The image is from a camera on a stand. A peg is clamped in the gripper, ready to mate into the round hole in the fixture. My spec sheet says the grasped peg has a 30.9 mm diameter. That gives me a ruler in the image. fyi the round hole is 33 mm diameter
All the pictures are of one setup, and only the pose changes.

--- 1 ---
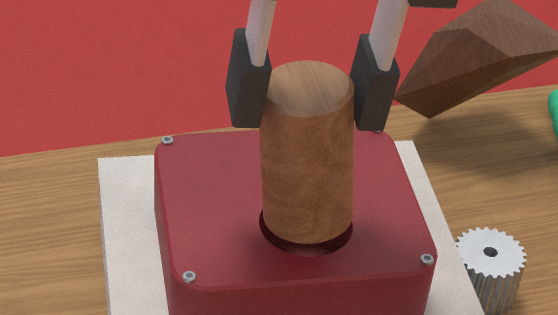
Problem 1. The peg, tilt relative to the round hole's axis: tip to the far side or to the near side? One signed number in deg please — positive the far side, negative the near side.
-2

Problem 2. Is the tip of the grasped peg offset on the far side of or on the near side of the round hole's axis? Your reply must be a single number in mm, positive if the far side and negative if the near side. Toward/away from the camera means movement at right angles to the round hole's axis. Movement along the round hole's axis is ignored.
-2

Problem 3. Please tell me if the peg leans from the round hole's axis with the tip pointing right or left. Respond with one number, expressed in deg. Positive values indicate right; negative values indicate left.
6
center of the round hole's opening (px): [305, 223]

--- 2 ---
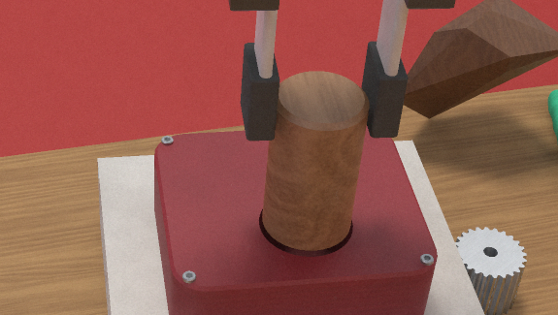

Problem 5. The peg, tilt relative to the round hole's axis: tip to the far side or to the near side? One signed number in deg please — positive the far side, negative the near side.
0

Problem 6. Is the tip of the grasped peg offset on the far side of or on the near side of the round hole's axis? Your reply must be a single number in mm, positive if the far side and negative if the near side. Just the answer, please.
0

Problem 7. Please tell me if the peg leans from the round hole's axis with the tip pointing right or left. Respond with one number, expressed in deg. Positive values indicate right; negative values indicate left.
0
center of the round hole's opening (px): [305, 223]

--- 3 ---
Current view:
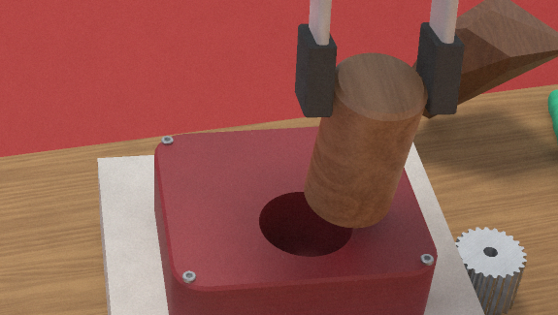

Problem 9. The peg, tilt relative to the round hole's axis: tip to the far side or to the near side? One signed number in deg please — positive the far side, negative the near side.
6

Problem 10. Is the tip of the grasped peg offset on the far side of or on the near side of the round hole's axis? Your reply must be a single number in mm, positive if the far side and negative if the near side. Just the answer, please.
8

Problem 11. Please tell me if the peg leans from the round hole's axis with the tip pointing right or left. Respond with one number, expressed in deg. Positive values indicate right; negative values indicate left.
-5
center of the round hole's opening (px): [305, 223]
